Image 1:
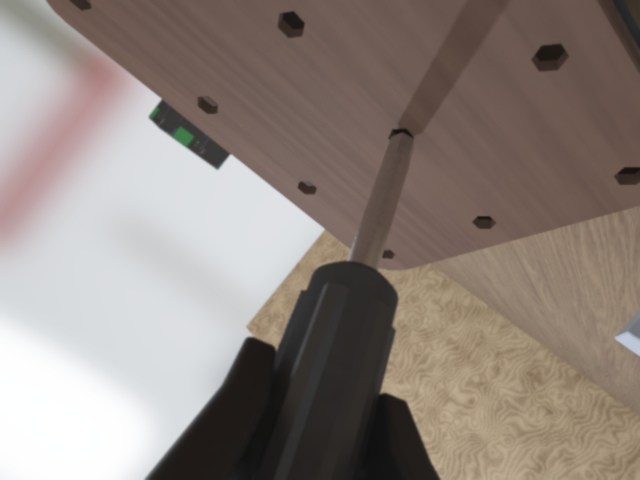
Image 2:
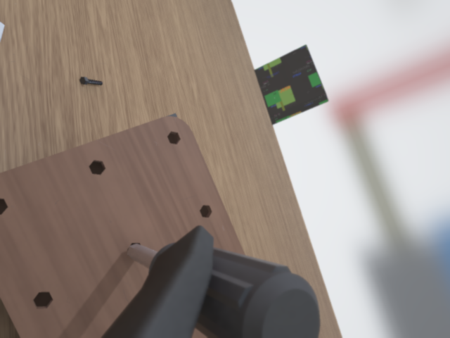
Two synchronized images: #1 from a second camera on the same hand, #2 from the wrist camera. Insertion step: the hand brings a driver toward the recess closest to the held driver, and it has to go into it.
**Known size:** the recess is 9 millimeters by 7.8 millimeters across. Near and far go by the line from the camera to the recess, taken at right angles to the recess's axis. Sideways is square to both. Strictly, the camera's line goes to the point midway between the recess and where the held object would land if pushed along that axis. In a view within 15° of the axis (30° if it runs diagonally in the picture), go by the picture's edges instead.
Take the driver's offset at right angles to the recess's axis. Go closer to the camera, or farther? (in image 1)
Farther.
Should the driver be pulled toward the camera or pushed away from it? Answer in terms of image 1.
pushed
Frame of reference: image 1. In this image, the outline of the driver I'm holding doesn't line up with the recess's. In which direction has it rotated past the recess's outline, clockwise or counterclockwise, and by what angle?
Counterclockwise, 21.5°.
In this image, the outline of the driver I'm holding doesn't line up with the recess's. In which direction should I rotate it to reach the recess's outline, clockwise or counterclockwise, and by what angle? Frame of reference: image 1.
Clockwise, 21.5°.
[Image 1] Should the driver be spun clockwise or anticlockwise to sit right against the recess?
clockwise
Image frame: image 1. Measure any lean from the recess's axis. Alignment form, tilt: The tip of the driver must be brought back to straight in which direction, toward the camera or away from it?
The tip must be brought back 2.7° toward the camera.
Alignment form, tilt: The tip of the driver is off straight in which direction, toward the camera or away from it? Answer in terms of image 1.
The tip is off straight by 2.7° away from the camera.
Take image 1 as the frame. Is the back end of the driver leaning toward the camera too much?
Yes
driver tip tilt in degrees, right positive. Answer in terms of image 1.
2.5
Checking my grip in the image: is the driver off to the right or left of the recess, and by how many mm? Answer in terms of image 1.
Right, 0.9 mm
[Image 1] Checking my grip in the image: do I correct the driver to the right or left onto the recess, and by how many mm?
Left, 0.9 mm
